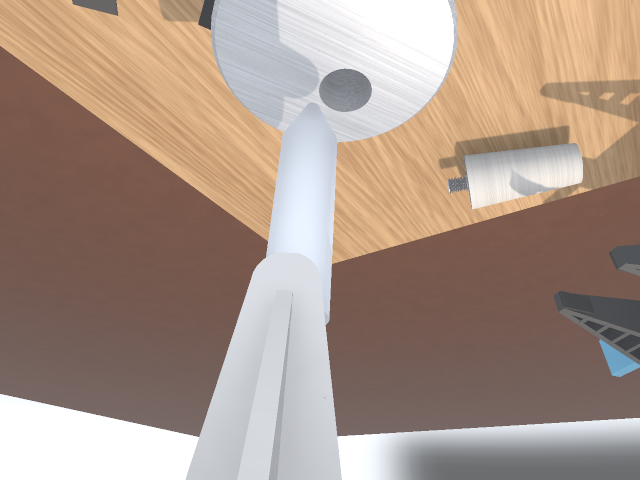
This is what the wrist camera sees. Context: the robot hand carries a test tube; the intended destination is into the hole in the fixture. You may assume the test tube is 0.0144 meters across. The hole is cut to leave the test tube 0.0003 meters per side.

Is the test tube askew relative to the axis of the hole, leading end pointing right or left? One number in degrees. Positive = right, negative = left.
+1

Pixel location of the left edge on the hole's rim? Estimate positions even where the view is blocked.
[319, 90]

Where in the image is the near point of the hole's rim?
[347, 68]

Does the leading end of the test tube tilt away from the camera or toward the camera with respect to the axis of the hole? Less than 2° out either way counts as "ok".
ok

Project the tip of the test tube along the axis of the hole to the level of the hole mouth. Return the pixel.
[314, 89]

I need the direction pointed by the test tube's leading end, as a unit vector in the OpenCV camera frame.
[0.05, -0.85, 0.53]

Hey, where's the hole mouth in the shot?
[345, 91]

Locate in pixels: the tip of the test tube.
[312, 107]

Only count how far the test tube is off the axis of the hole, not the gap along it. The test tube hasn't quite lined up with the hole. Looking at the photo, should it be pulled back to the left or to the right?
It should be pulled back to the right.

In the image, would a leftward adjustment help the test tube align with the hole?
No
